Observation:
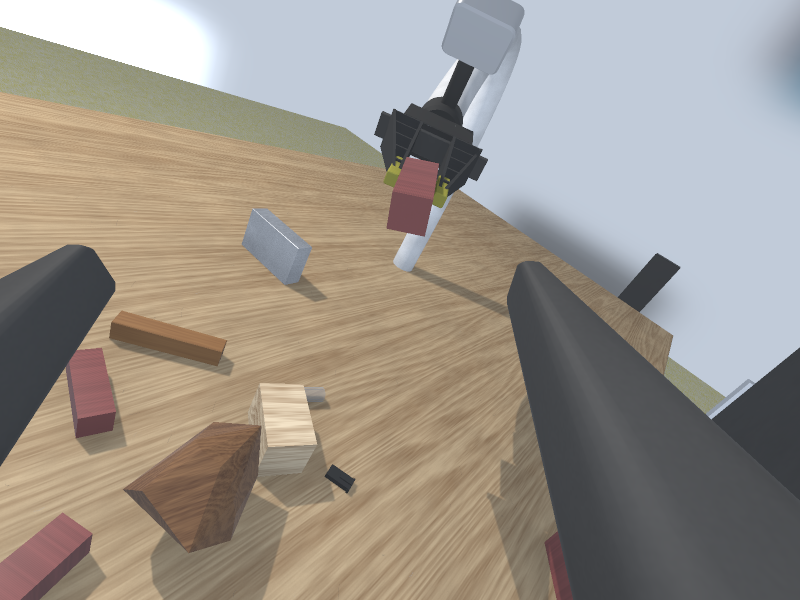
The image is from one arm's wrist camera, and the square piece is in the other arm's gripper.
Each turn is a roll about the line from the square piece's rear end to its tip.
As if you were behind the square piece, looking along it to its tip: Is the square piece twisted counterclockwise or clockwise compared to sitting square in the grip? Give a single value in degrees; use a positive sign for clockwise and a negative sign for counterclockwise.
12
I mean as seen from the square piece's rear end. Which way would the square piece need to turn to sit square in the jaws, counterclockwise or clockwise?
counterclockwise
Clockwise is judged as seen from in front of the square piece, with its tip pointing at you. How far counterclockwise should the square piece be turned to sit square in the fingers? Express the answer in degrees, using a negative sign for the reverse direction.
-12
